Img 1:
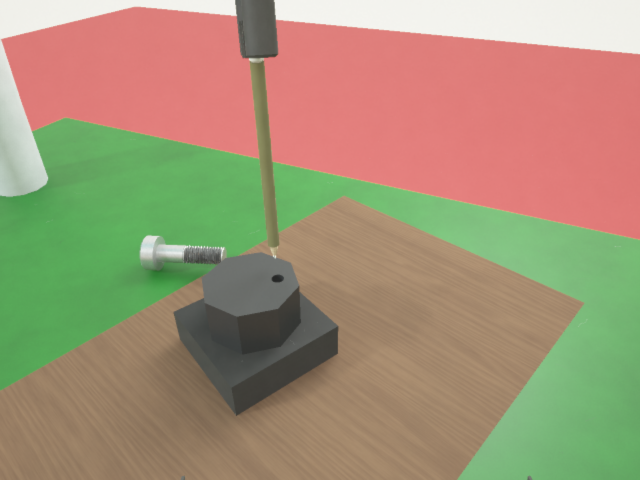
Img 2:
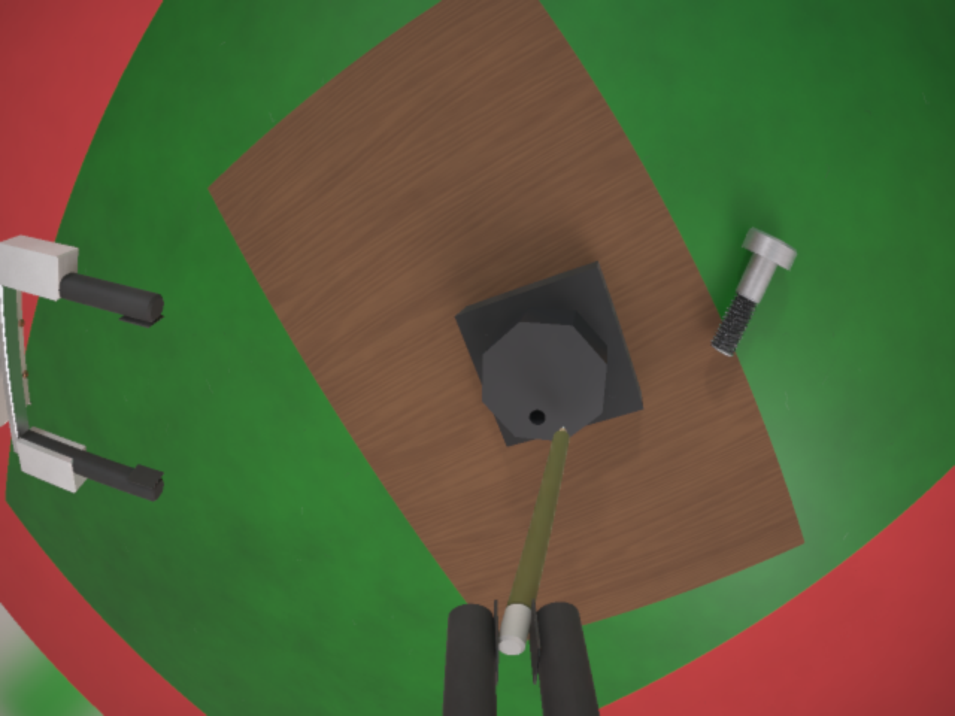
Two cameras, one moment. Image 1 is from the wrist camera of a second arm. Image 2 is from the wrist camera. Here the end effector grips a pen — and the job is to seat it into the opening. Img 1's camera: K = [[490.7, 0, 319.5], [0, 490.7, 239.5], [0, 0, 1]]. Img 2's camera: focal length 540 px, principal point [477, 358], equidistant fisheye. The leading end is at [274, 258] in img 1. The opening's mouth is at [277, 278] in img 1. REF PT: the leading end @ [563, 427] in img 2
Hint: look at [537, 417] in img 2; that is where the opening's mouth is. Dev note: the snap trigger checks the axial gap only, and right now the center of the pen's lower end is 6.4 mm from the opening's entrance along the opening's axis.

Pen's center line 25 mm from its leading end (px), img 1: [272, 228]
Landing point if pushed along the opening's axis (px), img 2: [564, 422]
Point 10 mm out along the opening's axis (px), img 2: [534, 425]
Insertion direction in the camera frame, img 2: [0.23, -0.30, 0.93]
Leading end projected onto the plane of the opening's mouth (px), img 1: [275, 265]
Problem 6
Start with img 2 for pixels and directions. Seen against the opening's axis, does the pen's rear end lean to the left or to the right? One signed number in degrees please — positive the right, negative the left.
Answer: -0.4
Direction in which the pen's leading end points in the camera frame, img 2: [0.23, -0.28, 0.93]
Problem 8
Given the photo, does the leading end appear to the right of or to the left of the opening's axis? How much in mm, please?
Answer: 14.1 mm right
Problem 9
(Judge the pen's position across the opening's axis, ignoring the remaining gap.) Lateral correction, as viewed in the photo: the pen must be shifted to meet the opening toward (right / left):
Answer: Left
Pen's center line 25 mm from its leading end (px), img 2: [558, 449]
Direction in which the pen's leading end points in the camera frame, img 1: [0.02, 0.81, 0.58]
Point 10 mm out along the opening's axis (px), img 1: [276, 266]
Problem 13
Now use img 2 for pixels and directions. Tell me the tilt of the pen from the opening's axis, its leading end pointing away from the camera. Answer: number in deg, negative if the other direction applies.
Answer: +0.7
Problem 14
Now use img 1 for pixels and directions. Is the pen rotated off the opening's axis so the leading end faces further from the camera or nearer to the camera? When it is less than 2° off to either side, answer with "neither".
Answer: neither
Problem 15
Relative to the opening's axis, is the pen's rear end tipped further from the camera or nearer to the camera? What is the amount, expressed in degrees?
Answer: 0.4° nearer
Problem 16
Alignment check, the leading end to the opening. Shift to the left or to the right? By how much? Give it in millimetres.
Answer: 0.8 mm right
